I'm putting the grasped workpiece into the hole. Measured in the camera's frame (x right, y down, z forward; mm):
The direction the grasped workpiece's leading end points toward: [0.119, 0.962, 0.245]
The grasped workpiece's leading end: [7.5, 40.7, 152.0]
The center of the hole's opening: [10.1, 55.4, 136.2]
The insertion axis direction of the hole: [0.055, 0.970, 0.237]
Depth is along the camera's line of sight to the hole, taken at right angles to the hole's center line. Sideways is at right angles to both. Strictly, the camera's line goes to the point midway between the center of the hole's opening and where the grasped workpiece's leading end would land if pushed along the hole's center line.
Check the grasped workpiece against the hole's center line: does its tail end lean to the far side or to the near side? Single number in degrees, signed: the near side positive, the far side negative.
0.7
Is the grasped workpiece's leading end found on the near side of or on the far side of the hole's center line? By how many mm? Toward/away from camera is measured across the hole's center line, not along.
Far side, 19 mm
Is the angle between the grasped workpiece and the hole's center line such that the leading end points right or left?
Right
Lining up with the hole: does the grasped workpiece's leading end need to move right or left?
Right
